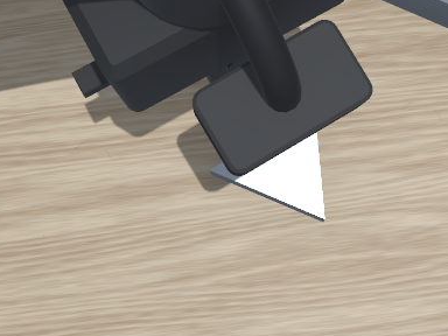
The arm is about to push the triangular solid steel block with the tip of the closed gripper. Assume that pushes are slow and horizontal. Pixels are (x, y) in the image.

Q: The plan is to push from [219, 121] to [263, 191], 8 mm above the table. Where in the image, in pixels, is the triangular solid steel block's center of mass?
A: [282, 166]

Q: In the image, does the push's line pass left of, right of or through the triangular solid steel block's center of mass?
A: Left of it

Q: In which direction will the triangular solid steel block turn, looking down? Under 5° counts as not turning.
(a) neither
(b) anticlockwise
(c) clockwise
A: b
